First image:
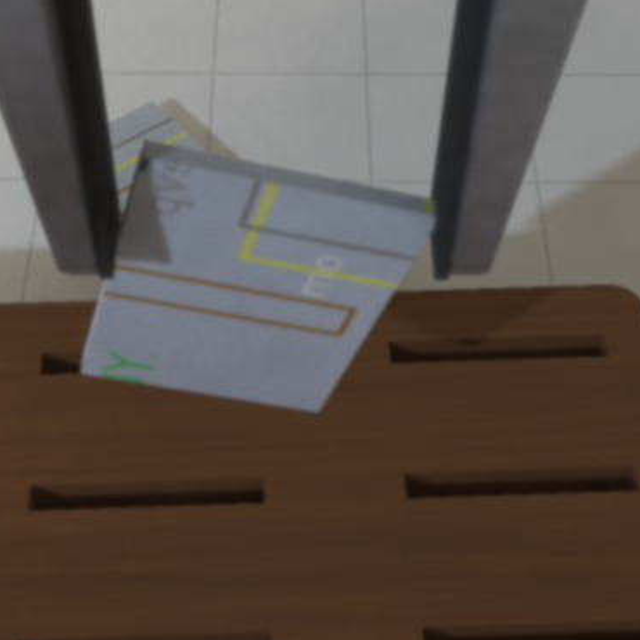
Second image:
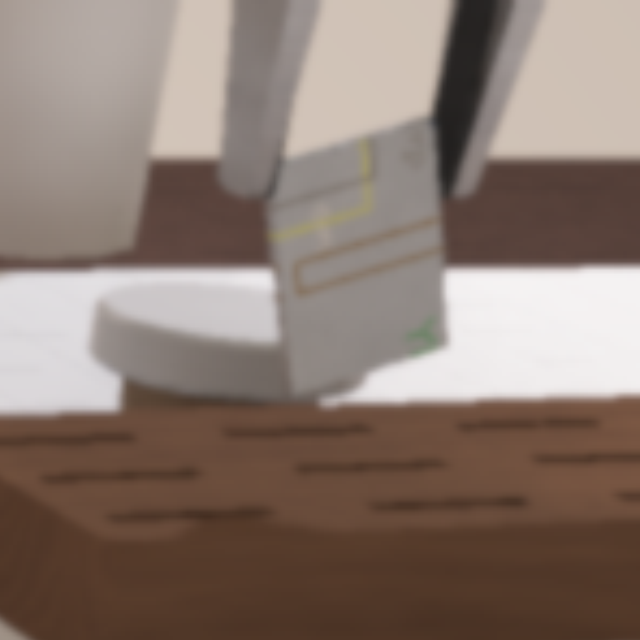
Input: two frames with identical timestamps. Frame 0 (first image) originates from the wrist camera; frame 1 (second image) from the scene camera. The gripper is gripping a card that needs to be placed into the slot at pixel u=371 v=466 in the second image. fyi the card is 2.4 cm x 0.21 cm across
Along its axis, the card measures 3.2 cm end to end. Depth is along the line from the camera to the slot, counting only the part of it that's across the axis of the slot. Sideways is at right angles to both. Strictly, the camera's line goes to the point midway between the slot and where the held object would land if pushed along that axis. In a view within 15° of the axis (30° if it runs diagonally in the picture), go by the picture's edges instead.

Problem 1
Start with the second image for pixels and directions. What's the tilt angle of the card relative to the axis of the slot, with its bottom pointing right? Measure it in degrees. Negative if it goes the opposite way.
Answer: 17

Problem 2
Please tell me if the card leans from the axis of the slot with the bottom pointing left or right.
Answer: Right

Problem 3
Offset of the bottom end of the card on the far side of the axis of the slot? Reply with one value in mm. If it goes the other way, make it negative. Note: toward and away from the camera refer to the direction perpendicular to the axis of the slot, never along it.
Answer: -6.4

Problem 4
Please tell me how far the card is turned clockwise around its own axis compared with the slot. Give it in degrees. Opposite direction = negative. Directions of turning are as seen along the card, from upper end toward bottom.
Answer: 3
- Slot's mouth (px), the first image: (146, 494)
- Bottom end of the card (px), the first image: (202, 385)
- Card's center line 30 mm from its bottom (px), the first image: (287, 195)
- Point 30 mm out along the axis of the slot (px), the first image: (118, 308)
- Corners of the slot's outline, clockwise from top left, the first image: (30, 485), (263, 477), (264, 503), (28, 511)
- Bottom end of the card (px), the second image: (367, 371)
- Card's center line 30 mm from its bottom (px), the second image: (348, 156)
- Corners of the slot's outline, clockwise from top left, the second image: (288, 466), (439, 460), (453, 466), (301, 472)
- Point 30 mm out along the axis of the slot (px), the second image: (421, 255)
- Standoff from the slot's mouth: 14.8 mm
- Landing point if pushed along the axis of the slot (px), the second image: (343, 474)
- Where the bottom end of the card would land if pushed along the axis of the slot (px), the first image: (208, 468)

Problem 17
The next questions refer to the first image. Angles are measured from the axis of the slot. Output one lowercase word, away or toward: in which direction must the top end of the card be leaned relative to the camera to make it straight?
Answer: away

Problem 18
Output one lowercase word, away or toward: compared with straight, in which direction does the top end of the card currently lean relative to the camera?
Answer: toward
